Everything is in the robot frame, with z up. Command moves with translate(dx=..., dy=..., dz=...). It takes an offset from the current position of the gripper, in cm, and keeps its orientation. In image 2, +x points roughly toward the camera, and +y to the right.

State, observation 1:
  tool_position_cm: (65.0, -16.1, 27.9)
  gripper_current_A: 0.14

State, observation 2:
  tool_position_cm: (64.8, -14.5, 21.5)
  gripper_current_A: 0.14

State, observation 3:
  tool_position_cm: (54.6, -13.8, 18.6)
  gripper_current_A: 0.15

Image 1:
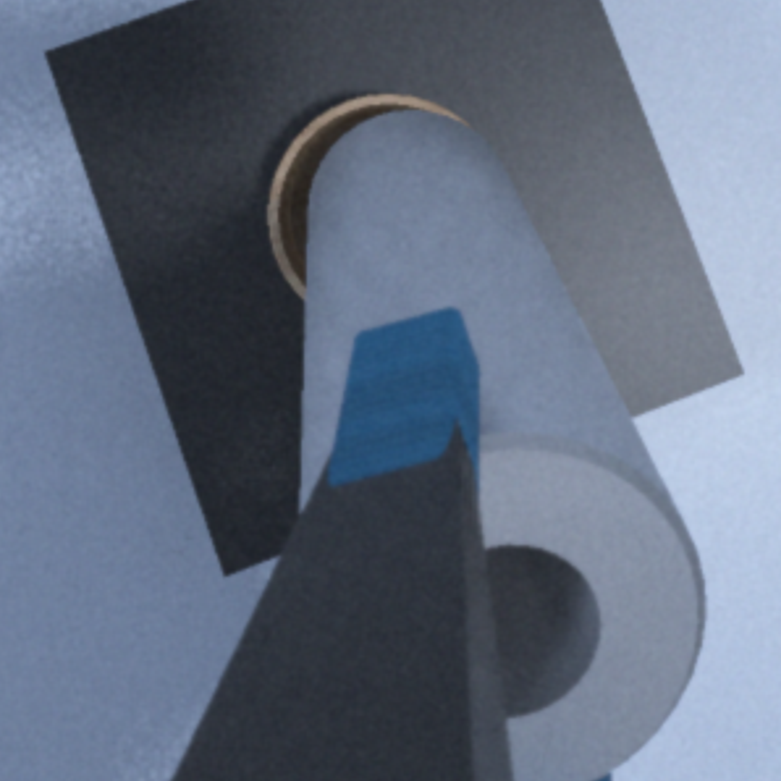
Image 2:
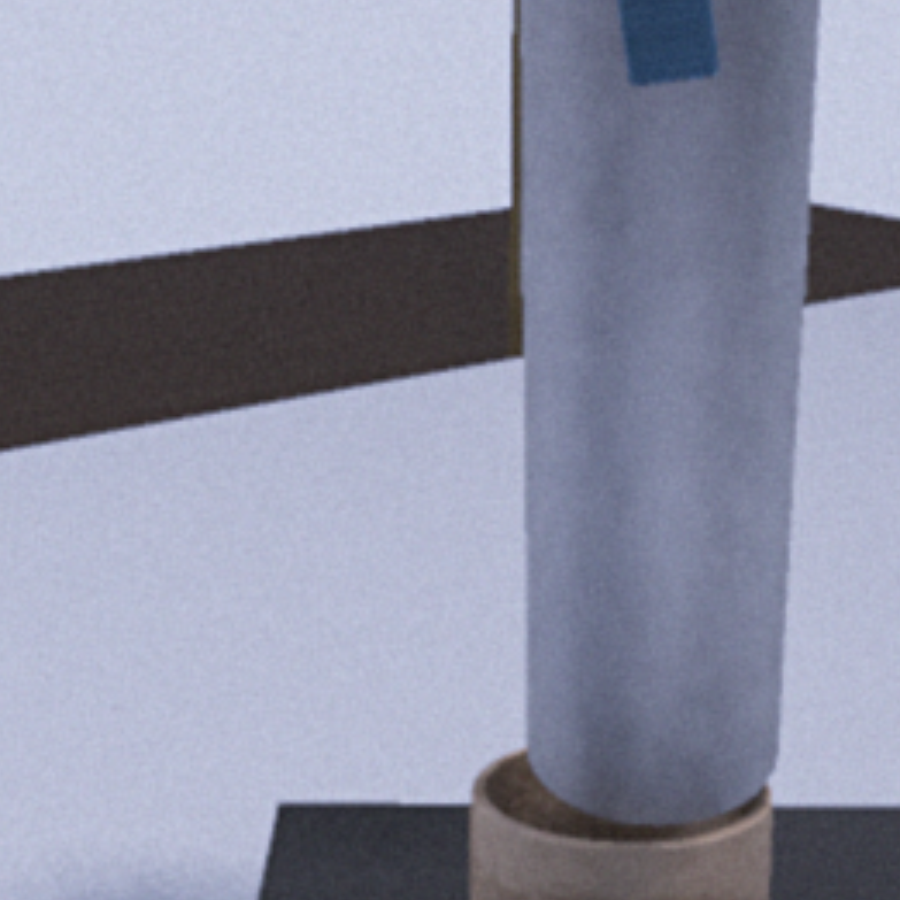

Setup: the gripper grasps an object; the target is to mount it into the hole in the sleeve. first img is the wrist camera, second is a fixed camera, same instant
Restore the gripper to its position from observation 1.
translate(dx=10.4, dy=-2.3, dz=9.3)
